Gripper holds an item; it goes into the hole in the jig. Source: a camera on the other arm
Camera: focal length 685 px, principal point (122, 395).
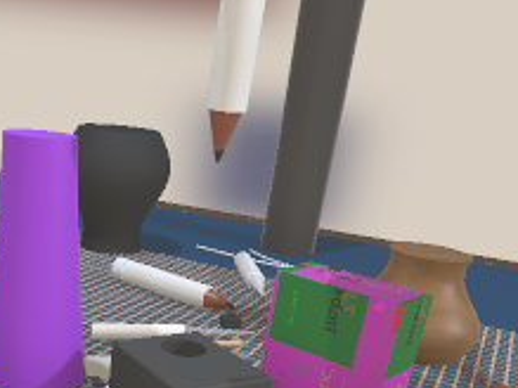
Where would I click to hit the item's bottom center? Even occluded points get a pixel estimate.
(217, 161)

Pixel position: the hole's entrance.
(183, 347)

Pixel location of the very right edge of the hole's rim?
(206, 350)

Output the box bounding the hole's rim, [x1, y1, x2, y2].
[160, 339, 206, 356]

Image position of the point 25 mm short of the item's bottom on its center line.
(227, 99)

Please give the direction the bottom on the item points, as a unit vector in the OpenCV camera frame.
[-0.09, 0.86, 0.51]

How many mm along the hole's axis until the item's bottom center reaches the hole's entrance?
87.0 mm

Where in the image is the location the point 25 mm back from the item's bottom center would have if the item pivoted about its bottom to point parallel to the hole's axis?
(226, 98)

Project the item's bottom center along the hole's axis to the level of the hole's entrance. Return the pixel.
(191, 348)

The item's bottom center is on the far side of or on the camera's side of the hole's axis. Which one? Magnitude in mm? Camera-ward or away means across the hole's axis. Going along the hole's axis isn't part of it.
Hard to tell from this view: somewhere between 10.0 mm to the camera's side and 4.0 mm to the far side. I'd look again from closer, or from another side.
